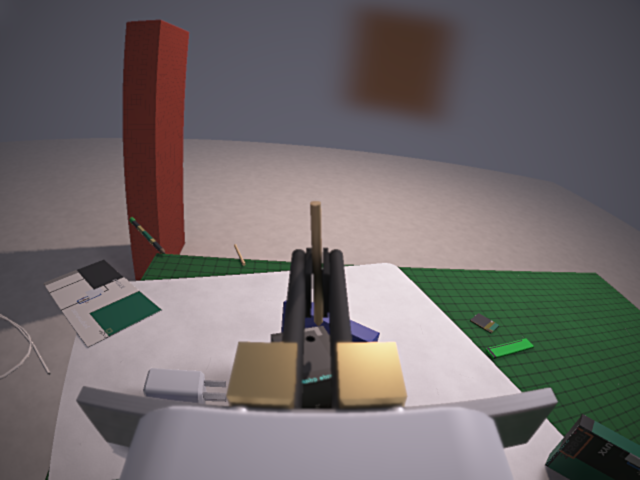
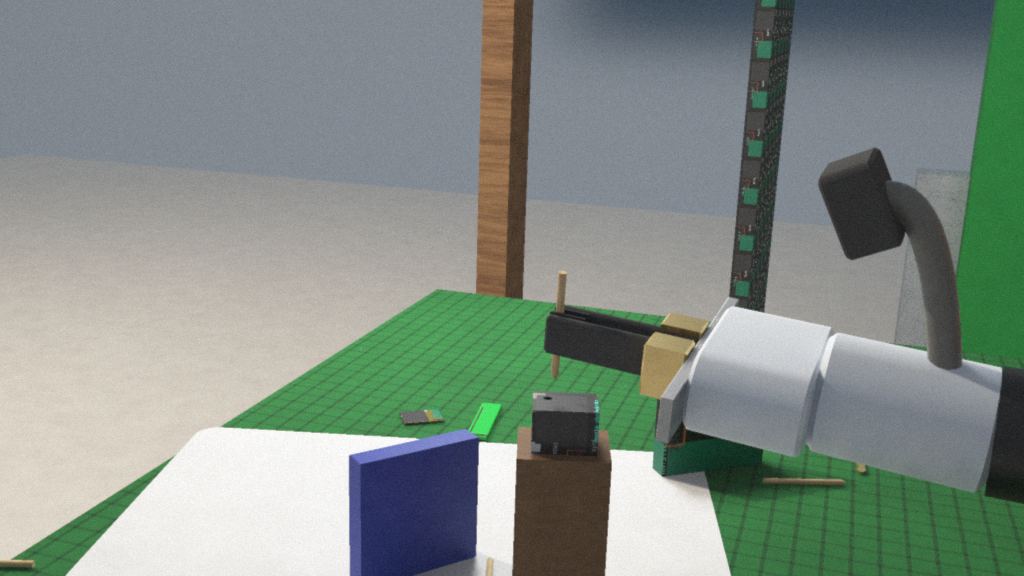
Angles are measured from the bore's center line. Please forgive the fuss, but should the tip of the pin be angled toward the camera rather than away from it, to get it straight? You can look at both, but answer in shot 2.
Yes
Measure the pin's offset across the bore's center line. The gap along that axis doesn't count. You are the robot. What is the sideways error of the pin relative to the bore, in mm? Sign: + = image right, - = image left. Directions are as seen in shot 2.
+2.9 mm
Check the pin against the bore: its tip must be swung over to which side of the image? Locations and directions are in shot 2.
Right
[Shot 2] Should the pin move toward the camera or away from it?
toward
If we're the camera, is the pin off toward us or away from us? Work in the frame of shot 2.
away from us
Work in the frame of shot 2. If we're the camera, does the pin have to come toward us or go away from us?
toward us
